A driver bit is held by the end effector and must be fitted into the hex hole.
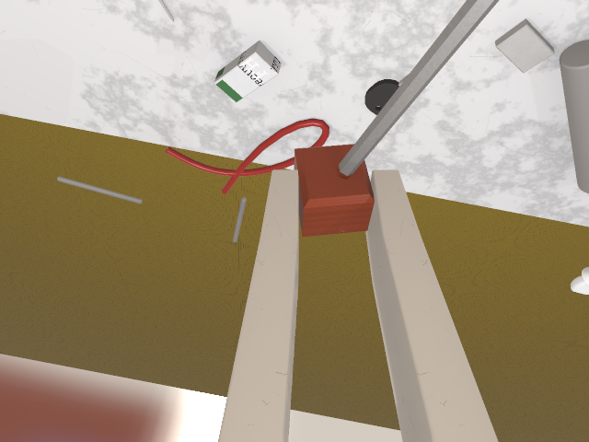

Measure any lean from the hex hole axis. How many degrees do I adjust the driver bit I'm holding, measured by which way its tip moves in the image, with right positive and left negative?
21°
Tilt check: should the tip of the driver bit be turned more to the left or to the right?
right
